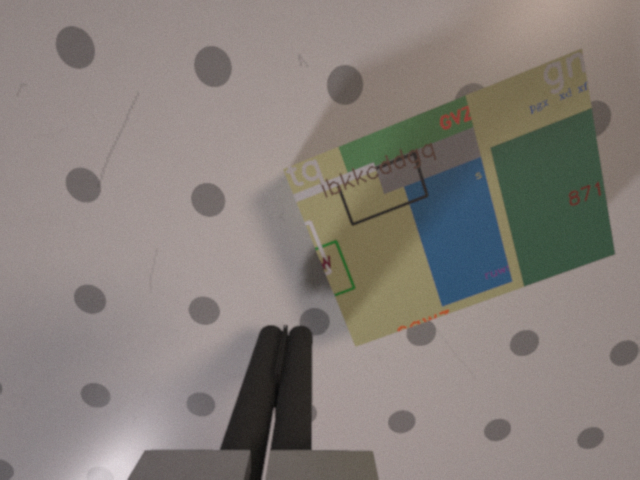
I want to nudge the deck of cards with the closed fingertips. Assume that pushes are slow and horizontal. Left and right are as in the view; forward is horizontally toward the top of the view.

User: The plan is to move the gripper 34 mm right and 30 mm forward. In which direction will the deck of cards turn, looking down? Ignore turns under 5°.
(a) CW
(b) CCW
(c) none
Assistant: c

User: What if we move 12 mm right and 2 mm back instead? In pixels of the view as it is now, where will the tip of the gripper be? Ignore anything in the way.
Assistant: (320, 347)
